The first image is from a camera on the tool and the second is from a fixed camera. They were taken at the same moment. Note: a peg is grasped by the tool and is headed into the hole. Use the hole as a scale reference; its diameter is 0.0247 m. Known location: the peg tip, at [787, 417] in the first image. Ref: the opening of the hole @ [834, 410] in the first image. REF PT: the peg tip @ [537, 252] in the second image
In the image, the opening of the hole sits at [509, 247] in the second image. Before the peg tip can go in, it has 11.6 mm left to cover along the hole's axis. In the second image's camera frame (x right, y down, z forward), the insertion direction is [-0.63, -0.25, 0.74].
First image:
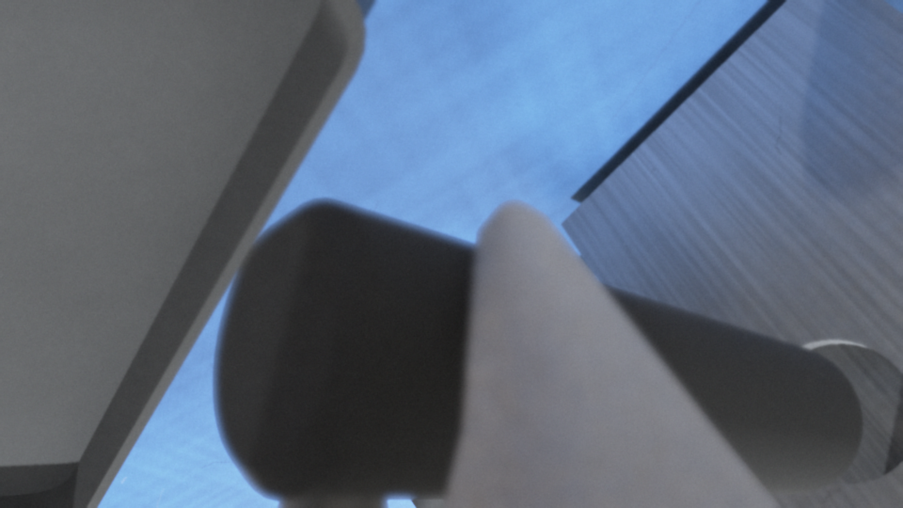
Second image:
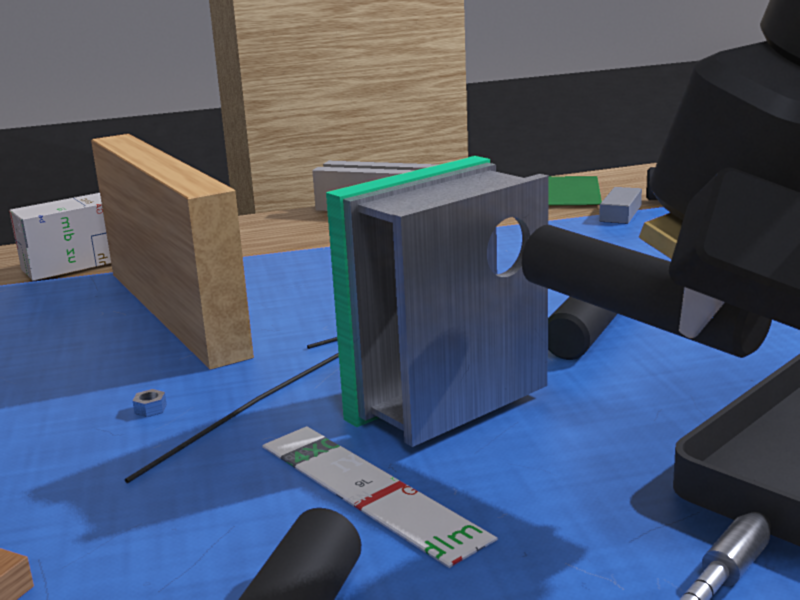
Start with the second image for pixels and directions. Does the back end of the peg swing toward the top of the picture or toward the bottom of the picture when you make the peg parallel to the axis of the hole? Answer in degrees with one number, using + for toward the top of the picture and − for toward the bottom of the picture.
1
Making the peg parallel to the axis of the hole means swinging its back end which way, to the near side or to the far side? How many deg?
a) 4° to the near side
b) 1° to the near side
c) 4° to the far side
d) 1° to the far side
a
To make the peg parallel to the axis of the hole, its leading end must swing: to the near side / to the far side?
far side
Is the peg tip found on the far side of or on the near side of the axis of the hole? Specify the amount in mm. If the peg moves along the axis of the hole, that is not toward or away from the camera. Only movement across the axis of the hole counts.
far side, 4.4 mm
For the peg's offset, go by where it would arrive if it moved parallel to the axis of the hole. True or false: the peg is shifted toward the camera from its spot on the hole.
False
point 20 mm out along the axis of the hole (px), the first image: [795, 402]
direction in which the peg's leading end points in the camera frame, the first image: [0.74, 0.21, 0.63]
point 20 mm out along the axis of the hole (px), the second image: [545, 258]
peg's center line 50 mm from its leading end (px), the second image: [644, 288]
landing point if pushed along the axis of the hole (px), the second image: [517, 246]
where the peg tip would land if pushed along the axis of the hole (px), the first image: [809, 420]
